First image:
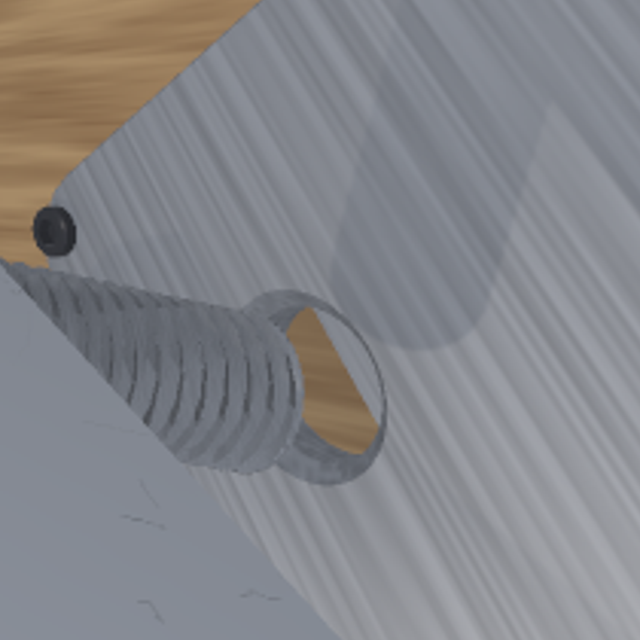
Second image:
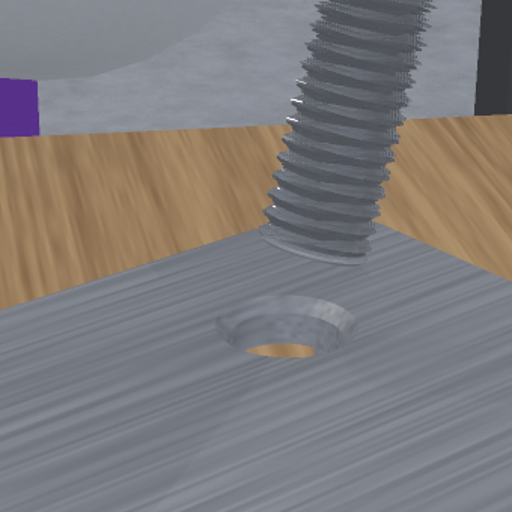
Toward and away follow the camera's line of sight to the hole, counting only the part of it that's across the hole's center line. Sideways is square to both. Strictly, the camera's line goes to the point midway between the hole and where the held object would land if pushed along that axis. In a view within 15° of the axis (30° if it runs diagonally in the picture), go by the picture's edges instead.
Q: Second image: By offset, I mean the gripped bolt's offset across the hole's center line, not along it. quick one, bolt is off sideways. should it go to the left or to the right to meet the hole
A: to the left

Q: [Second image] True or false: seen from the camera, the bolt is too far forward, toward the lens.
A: True

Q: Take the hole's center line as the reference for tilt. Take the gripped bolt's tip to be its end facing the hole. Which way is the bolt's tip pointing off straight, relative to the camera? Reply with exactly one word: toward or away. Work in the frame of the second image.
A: toward

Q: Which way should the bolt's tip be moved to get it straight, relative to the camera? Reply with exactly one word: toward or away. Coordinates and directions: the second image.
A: away

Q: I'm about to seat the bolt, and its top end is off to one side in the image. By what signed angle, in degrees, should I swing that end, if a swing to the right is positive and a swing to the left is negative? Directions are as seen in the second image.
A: -13°
